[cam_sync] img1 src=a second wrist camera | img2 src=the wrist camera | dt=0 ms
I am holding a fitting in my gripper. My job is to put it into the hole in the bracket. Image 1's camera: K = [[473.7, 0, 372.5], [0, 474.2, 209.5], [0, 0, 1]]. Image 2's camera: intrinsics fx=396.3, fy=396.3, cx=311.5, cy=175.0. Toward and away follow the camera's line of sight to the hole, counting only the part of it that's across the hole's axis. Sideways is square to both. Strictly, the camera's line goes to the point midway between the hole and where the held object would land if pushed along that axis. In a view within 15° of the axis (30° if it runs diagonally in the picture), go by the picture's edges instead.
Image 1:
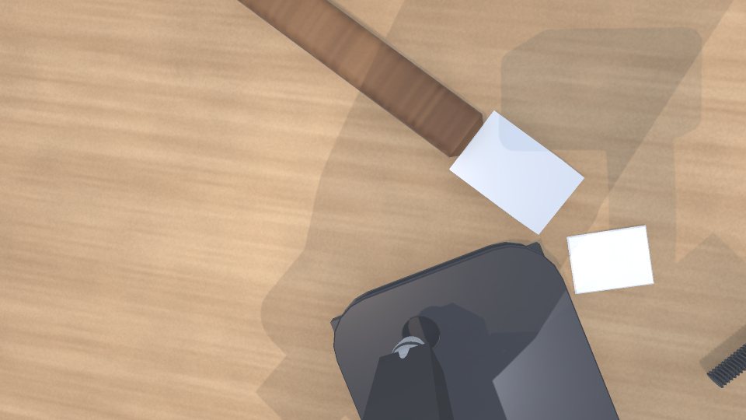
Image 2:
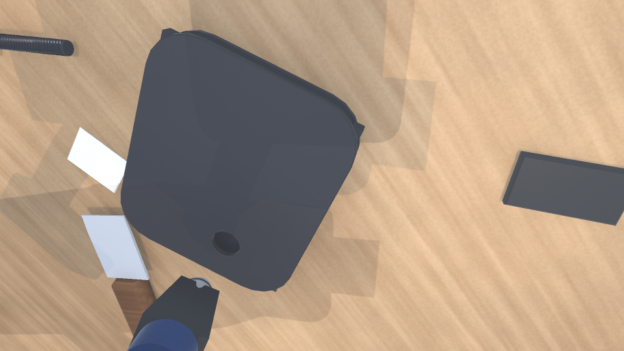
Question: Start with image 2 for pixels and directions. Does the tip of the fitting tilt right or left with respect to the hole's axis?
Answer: left
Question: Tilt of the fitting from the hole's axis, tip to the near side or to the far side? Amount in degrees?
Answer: 20.3 deg to the far side
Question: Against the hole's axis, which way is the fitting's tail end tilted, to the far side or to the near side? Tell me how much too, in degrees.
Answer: 20.3 deg to the near side
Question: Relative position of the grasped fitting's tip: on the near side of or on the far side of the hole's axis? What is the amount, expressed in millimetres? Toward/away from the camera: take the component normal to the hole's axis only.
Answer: 3 mm to the far side
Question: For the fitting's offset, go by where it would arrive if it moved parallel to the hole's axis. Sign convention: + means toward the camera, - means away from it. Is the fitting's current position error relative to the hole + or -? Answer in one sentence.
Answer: The error is -.
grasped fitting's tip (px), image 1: (411, 346)
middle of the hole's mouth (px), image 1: (421, 335)
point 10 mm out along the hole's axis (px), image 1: (420, 347)
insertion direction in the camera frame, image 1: [0.12, -0.07, 0.99]
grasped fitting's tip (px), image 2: (200, 285)
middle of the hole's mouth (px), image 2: (225, 244)
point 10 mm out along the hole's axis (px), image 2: (212, 262)
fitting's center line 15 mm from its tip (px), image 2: (186, 311)
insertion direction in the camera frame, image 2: [0.23, -0.44, 0.87]
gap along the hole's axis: 18 mm
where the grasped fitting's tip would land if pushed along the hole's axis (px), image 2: (224, 251)
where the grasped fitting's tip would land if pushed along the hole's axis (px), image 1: (414, 324)
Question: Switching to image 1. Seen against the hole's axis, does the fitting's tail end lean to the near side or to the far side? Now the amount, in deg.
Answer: 20.3 deg to the far side
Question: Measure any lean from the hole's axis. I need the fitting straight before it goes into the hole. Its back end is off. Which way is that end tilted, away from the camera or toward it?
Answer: Away from the camera.
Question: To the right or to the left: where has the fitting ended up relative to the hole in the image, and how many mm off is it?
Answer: To the left, 2 mm
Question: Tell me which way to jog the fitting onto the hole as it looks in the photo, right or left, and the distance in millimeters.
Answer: Right, 2 millimeters
